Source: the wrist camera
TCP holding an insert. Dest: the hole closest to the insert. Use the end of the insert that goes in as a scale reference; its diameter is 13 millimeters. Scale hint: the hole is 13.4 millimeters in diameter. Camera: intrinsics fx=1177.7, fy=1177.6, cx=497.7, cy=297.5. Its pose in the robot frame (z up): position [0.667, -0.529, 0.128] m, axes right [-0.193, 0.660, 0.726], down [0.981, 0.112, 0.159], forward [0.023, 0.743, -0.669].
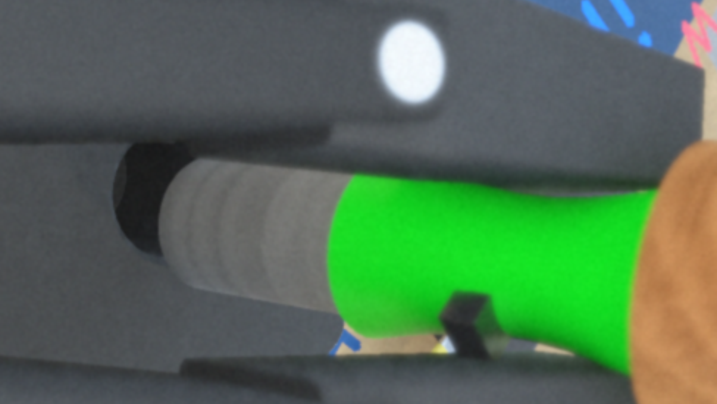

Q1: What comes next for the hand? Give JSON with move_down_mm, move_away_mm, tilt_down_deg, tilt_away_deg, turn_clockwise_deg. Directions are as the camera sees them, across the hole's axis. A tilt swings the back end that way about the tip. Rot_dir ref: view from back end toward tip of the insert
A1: {"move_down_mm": -2.2, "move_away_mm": -0.1, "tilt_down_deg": 3, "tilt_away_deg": -11, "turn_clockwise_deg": 0}
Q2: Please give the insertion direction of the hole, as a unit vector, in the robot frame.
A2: [0.00, 0.00, -1.00]
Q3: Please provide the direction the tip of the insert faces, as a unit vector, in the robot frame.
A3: [0.04, -0.20, -0.98]
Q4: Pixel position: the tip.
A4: [207, 222]
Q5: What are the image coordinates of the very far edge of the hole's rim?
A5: [232, 205]
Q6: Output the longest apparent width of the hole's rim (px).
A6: 133
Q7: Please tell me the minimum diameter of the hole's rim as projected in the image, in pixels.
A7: 117
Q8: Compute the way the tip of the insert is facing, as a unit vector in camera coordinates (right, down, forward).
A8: [-0.85, -0.13, 0.51]
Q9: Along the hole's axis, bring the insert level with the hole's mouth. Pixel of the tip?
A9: [174, 215]
